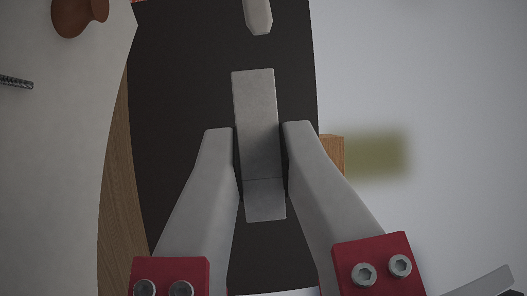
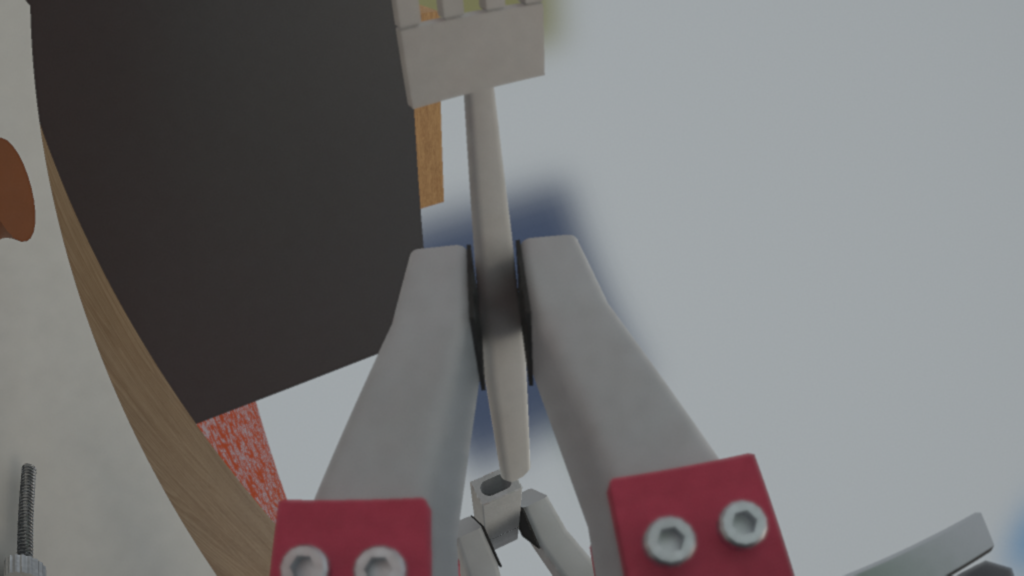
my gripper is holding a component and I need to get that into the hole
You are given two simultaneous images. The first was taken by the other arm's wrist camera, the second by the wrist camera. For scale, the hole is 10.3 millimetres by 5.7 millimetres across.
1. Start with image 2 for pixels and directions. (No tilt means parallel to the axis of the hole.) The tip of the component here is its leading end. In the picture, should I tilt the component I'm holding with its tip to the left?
Yes
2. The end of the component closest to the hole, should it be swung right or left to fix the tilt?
It should be swung left.
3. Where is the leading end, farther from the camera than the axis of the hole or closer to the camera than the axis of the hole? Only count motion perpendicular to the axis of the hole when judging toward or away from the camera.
closer
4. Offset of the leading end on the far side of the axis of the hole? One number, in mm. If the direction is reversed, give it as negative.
-2.4
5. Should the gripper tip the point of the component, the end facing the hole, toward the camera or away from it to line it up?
Toward the camera
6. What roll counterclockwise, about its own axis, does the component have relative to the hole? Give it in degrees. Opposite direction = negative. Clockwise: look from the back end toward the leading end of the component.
1
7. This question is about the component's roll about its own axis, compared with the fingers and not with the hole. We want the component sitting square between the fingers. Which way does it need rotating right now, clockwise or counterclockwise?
It needs rotating clockwise, by 24°.
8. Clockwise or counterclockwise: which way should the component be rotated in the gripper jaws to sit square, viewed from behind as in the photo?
Clockwise
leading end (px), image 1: [261, 33]
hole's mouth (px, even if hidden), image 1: [252, 71]
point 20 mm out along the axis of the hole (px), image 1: [247, 17]
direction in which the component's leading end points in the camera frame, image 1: [0.16, 0.98, 0.13]
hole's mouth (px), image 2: [496, 484]
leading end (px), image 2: [516, 475]
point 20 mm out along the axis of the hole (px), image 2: [495, 455]
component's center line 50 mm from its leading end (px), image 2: [506, 378]
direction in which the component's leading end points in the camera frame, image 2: [0.05, 0.71, 0.70]
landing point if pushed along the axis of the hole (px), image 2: [515, 491]
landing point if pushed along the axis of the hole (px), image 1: [264, 68]
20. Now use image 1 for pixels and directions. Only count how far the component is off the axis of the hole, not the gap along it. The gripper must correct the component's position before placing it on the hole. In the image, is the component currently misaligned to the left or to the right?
To the right
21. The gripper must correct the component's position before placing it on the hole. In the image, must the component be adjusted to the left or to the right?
To the left
